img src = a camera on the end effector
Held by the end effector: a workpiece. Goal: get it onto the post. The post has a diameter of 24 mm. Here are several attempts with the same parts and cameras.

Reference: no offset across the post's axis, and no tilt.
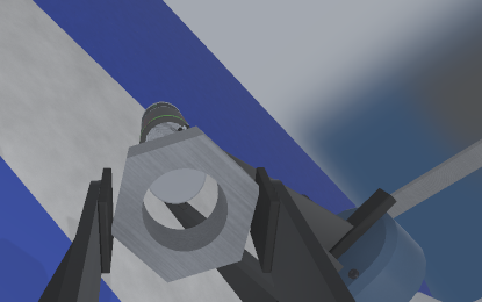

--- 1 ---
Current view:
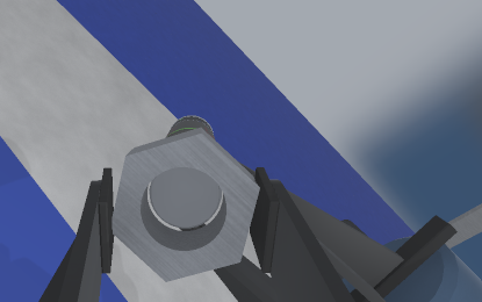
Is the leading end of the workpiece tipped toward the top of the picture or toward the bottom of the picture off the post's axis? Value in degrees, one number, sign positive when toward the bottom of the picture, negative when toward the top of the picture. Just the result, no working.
0.0
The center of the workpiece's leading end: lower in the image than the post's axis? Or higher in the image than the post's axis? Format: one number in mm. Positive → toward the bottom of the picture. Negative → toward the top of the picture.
0.1
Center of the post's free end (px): (184, 194)
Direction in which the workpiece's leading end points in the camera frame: [0.09, -0.16, 0.98]

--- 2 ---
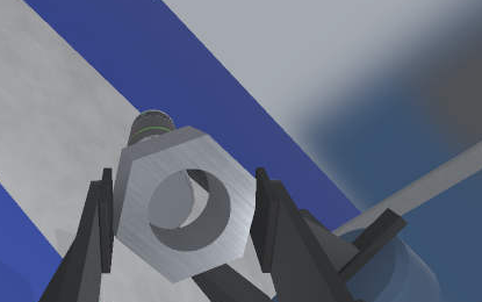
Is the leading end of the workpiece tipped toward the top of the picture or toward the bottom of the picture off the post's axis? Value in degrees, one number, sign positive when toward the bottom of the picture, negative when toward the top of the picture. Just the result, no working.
-0.6
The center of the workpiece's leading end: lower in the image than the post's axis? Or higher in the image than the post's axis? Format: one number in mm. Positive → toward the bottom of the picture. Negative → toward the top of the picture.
-3.5
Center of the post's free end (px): (158, 200)
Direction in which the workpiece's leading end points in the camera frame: [-0.20, -0.20, 0.96]

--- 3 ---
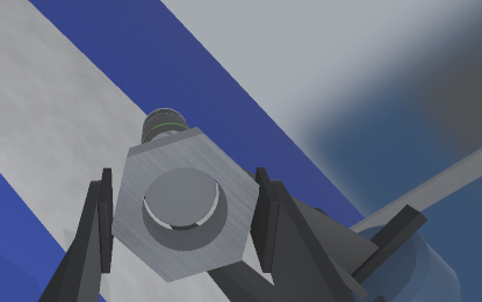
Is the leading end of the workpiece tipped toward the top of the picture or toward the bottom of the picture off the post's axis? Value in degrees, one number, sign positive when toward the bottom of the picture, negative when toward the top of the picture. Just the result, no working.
0.8
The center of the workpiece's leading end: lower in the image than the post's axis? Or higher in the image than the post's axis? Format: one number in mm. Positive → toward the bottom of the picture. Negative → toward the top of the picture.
-0.1
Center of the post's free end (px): (180, 192)
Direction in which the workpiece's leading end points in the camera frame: [0.00, -0.17, 0.99]

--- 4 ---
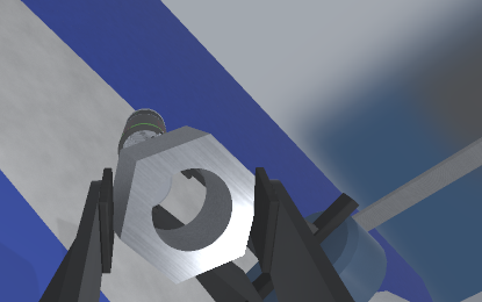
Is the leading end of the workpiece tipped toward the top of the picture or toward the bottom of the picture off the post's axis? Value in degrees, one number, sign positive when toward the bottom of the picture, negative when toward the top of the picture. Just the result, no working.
-0.1
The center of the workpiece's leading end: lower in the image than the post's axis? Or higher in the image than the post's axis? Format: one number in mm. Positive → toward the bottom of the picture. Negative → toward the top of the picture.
-5.9
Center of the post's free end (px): (143, 181)
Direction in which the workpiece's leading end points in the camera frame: [-0.27, -0.19, 0.94]

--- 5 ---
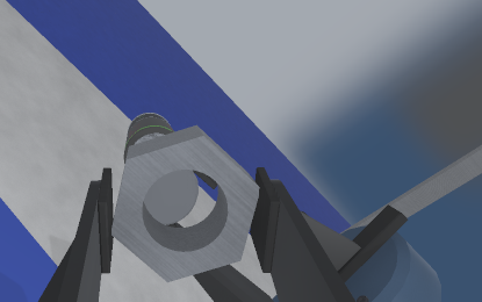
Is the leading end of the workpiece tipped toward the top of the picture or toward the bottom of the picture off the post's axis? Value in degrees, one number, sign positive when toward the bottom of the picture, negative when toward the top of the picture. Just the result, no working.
-3.3
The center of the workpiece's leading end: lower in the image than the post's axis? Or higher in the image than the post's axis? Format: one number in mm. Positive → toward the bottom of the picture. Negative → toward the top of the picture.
-0.5
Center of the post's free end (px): (162, 191)
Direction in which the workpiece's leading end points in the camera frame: [-0.01, -0.22, 0.98]

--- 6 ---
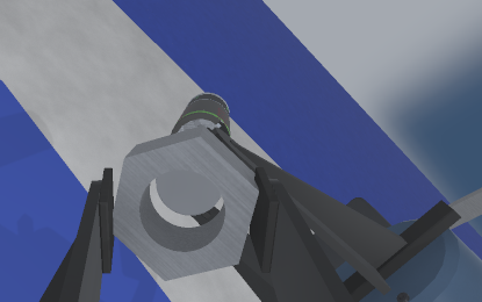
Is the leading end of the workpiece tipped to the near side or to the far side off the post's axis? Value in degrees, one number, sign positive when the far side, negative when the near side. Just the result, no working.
-0.2
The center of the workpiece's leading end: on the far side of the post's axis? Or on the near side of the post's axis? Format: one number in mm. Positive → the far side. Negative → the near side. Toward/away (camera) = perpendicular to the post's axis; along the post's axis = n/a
0.0
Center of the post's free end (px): (189, 183)
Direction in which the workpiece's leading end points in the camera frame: [0.14, -0.23, 0.96]

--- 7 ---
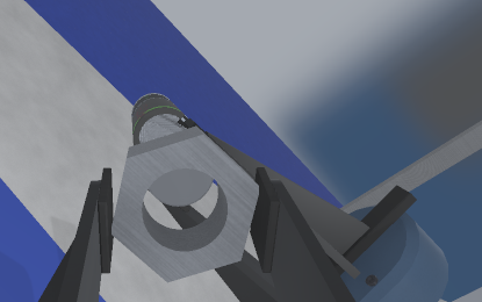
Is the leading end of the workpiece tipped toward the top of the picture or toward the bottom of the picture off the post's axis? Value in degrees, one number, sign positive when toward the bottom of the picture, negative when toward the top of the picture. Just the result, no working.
0.5
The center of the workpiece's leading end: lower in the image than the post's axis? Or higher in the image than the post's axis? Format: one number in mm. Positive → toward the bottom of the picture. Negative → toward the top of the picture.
6.0
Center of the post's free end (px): (179, 172)
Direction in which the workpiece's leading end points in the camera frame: [-0.01, -0.19, 0.98]
